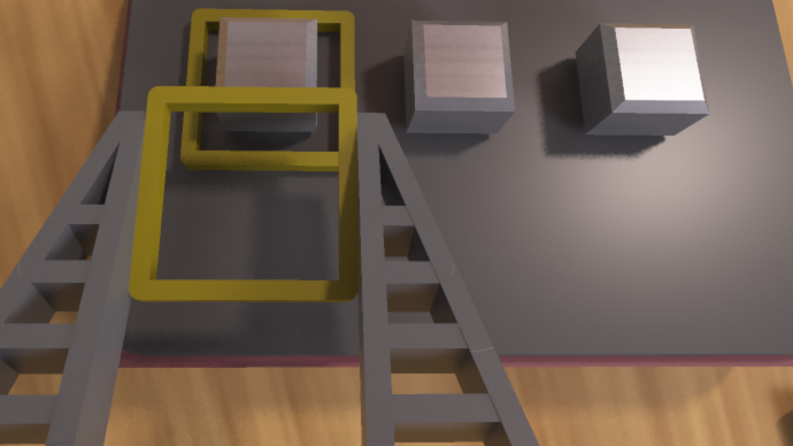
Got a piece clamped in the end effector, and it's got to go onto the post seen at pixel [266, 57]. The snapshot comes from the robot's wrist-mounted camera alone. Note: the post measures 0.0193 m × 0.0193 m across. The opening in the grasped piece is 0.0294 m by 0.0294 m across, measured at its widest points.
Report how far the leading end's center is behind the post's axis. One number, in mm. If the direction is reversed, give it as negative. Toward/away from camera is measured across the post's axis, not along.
-27.0
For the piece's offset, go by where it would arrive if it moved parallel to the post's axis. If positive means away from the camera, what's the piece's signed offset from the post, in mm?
-27.0 mm
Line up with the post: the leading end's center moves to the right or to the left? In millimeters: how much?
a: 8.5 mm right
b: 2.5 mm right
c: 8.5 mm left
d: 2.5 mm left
a
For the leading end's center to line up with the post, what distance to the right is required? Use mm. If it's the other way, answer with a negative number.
8.5
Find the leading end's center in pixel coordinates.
[251, 194]
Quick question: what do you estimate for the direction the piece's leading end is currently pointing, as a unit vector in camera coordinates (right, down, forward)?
[-0.03, 0.32, 0.95]
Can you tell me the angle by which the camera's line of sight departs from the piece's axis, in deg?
15
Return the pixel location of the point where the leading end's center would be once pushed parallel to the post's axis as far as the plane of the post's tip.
[255, 202]
